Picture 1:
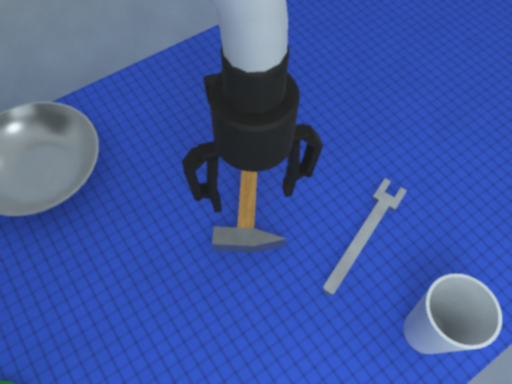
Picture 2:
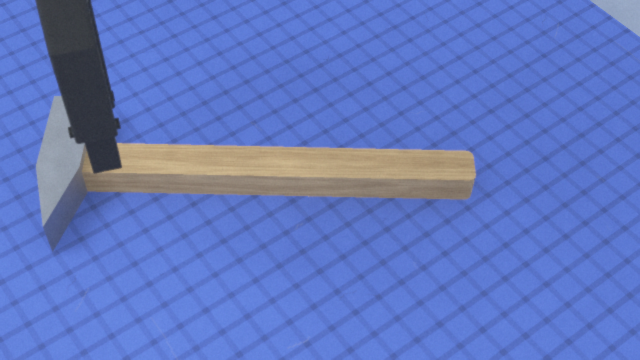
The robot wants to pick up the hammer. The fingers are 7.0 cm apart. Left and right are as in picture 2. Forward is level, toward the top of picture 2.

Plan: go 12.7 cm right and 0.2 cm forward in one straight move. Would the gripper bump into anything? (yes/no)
no
